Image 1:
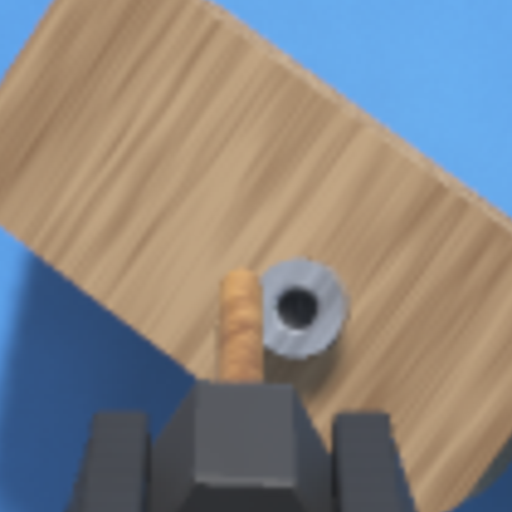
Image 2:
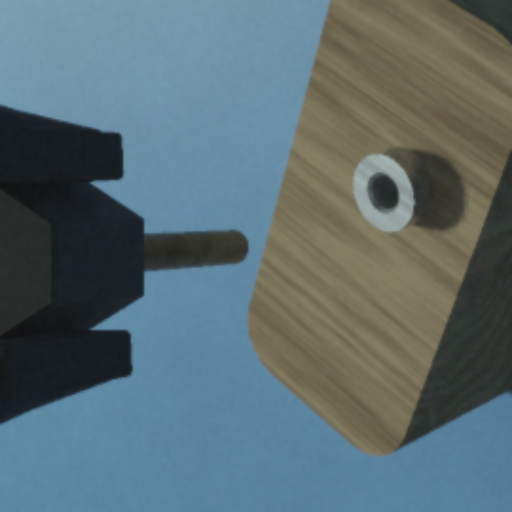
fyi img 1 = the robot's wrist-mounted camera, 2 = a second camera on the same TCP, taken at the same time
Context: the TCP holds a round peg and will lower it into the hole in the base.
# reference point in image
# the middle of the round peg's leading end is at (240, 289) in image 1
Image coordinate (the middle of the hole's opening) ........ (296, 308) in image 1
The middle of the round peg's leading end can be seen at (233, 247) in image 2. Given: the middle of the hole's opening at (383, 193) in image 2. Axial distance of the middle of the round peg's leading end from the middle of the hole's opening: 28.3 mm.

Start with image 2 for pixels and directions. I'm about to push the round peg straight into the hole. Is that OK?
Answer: No. Swing the round peg's rear end 8° toward the bottom of the picture and 26° further from the camera, pivoting on its leading end. Move the round peg 1 mm toward the bottom of the picture and 2 mm nearer to the camera. Then push it straight in.
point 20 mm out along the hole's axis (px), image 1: (257, 308)
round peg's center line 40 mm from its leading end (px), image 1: (240, 460)
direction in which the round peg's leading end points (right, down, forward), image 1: [0.00, -0.48, 0.88]
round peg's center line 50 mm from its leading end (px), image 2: (35, 259)
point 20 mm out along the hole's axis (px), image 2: (286, 231)
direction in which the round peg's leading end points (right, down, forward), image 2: [0.49, -0.07, 0.87]
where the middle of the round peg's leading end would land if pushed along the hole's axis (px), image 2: (372, 193)
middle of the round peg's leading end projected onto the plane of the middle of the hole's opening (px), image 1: (297, 290)
